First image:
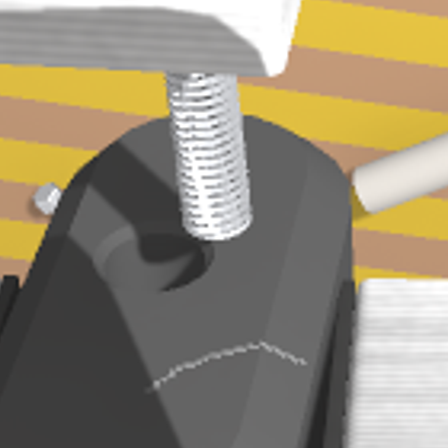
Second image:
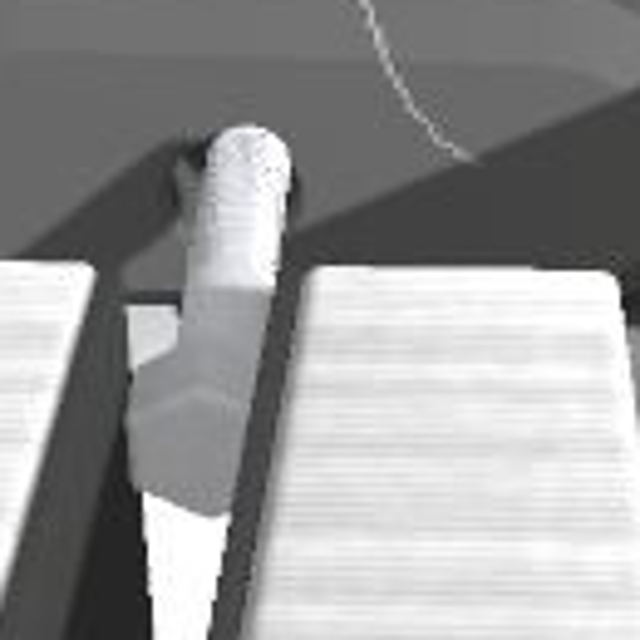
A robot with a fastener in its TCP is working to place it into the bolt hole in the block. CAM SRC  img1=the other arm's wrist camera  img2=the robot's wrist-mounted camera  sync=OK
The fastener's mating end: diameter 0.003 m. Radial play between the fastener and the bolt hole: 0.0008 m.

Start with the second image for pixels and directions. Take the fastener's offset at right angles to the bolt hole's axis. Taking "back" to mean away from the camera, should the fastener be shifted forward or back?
back

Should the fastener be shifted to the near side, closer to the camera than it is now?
No

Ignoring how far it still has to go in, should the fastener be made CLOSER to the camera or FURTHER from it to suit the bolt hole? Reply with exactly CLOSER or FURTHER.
FURTHER

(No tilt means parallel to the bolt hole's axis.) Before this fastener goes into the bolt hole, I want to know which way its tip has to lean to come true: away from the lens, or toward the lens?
Away from the lens
